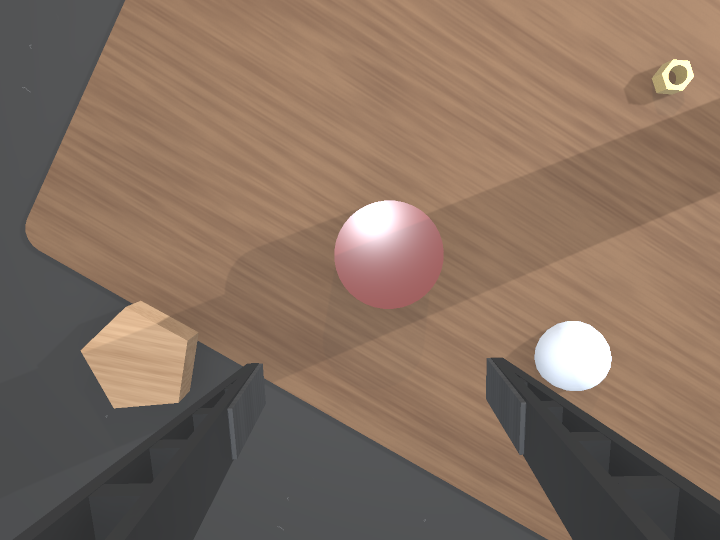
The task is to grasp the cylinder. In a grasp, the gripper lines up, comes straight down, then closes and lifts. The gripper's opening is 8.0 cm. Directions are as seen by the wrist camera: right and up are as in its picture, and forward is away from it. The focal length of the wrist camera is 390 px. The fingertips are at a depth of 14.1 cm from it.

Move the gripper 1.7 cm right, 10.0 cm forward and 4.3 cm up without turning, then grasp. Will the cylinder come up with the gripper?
Yes.

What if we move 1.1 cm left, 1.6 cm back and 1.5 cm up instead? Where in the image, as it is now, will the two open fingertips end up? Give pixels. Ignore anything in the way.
[218, 350] and [468, 344]

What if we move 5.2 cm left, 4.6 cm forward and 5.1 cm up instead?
[179, 250] and [345, 245]
